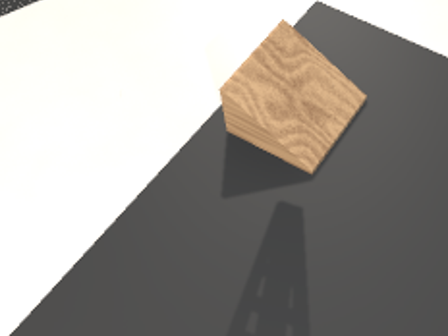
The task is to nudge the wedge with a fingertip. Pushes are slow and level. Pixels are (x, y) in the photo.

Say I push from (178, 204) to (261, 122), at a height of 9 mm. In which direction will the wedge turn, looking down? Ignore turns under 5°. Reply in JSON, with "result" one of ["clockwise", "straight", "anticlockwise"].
{"result": "straight"}
